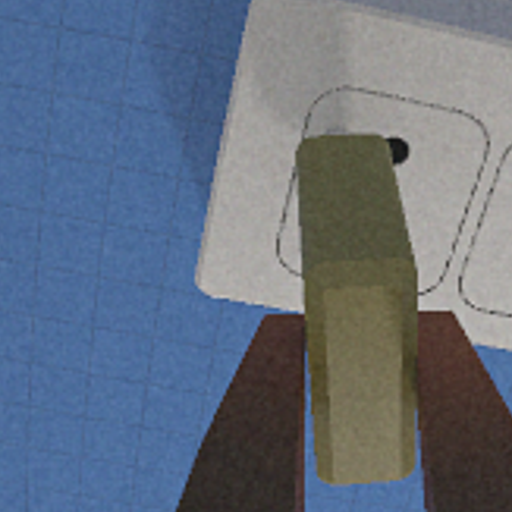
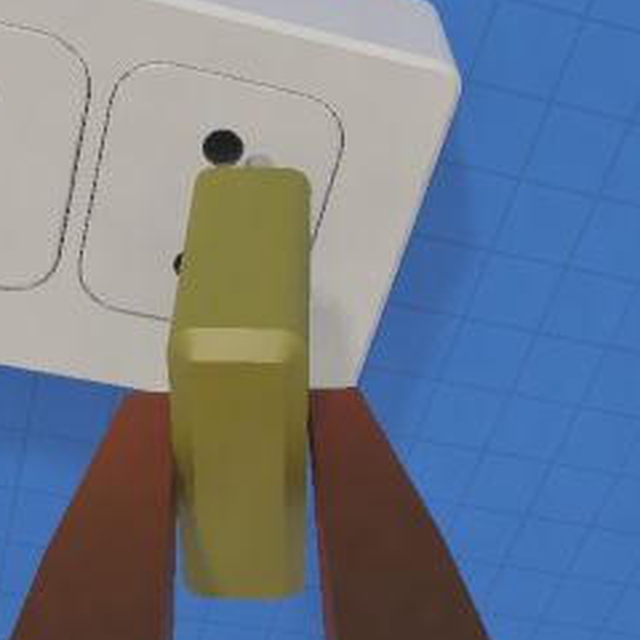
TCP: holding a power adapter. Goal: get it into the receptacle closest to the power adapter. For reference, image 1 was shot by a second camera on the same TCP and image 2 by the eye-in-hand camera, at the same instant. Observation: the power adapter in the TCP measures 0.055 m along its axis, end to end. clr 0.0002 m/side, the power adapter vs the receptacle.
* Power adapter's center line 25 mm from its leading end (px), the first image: (348, 265)
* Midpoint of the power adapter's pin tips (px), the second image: (260, 227)
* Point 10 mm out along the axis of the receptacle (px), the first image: (381, 228)
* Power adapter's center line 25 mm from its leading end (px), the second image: (252, 329)

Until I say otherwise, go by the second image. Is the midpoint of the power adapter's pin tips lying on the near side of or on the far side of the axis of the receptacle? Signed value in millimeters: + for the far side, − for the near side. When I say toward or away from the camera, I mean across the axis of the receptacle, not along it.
2.9

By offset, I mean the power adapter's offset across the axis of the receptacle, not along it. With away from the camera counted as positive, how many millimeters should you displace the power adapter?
-2.9 mm

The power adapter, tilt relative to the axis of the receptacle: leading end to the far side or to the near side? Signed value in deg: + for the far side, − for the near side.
-0.4

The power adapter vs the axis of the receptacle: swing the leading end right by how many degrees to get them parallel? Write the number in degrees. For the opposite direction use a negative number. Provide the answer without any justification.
-3.8

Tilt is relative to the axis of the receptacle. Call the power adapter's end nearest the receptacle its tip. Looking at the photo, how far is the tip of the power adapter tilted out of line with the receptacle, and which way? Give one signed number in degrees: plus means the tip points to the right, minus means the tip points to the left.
3.8°
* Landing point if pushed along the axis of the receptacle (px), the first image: (337, 184)
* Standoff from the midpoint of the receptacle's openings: 0.3 mm
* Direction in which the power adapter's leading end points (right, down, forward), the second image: [-0.01, -0.61, 0.79]
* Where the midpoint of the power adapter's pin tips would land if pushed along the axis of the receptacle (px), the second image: (260, 226)
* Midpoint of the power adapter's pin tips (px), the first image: (337, 185)
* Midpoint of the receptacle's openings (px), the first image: (379, 198)

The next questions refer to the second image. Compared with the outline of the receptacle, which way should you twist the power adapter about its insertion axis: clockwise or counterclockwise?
Twist it clockwise.
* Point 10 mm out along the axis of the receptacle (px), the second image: (207, 245)

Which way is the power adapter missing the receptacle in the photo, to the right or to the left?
It's missing it to the right.

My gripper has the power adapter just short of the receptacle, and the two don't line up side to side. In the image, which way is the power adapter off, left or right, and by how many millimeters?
Right, 7.3 mm
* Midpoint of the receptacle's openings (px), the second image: (207, 209)
